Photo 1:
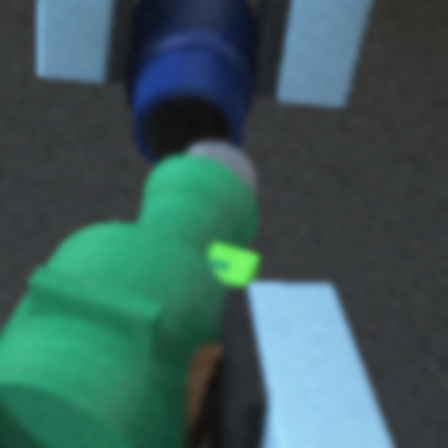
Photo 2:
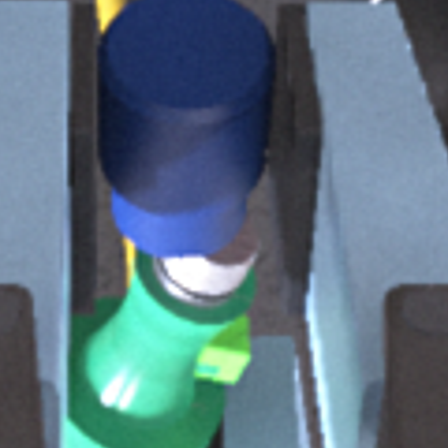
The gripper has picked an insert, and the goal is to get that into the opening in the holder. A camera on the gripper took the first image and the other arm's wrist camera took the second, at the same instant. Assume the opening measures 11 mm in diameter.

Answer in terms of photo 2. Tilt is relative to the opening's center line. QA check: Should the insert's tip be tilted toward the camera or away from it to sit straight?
The tip should be tilted 5.2° toward the camera.
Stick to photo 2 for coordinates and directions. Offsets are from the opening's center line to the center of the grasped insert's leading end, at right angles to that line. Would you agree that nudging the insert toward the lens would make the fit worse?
No
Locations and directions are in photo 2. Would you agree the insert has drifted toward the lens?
No
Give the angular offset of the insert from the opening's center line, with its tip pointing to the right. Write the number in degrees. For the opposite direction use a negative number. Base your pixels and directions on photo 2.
16.9
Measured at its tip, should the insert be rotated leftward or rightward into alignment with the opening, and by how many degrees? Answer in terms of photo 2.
Leftward, 16.9°
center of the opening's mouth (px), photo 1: (187, 132)
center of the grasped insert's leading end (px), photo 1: (219, 175)
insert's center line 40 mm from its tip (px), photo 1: (96, 382)
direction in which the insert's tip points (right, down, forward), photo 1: [0.42, -0.52, 0.74]
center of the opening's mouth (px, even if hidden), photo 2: (179, 203)
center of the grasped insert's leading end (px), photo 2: (217, 230)
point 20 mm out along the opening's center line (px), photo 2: (173, 313)
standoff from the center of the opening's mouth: 6.3 mm
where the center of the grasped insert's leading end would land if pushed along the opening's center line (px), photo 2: (220, 194)
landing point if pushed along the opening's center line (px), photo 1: (220, 143)
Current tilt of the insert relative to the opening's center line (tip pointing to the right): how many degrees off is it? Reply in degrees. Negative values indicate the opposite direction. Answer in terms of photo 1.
17.0
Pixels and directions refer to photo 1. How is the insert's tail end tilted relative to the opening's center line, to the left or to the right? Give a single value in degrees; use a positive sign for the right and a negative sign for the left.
-17.0
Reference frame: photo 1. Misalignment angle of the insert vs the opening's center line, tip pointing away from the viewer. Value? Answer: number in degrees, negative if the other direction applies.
5.0
